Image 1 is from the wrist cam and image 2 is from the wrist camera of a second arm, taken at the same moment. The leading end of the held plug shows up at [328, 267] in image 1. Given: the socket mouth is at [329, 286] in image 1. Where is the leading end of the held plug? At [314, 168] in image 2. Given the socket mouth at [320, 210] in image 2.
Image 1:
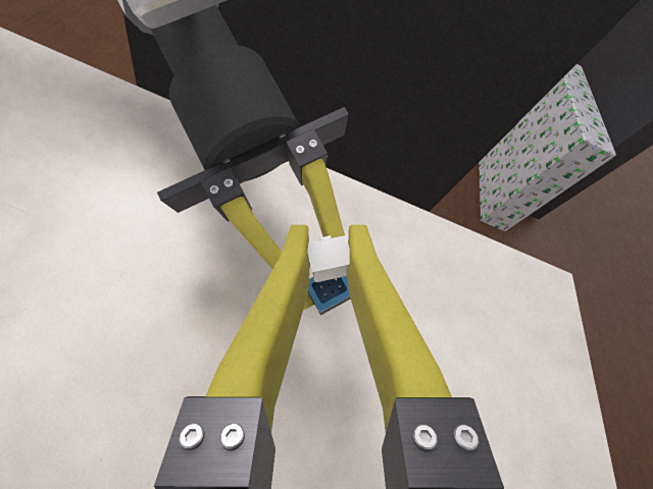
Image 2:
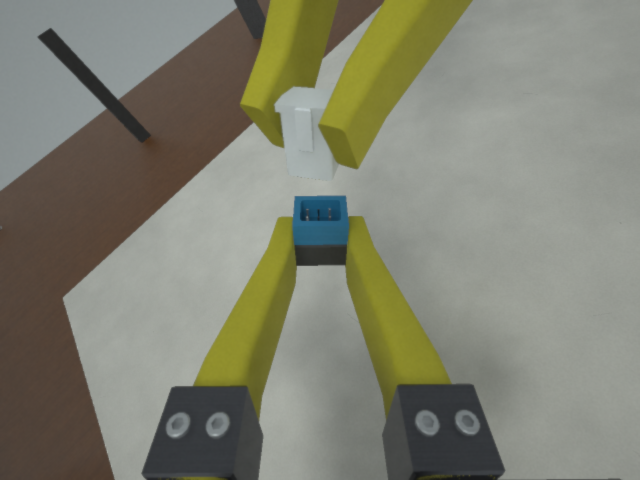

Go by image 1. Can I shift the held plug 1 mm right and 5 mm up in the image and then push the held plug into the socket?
Not yet. That move goes the wrong way. Twist the held plug 15.7° counterclockwise, as seen from its tail end. Move the held plug 1 mm right and 5 mm down in the image. Then slide it straight in.

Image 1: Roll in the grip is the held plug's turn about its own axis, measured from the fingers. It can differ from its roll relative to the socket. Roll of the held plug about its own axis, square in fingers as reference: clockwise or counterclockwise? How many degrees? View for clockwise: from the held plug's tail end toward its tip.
counterclockwise, 12.7°
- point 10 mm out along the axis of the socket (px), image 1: [329, 283]
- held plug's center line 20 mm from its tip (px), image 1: [329, 255]
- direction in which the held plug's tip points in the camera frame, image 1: [-0.02, 0.30, 0.95]
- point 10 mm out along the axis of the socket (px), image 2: [320, 188]
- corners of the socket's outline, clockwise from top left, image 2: [300, 200], [339, 199], [341, 220], [299, 221]
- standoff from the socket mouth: 21 mm
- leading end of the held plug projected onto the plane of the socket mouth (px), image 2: [315, 218]
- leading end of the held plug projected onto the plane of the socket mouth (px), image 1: [328, 277]

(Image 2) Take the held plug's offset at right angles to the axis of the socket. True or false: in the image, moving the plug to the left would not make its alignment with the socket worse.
False

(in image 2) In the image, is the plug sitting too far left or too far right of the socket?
Left

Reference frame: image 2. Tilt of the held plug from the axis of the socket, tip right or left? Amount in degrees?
right, 1.5°
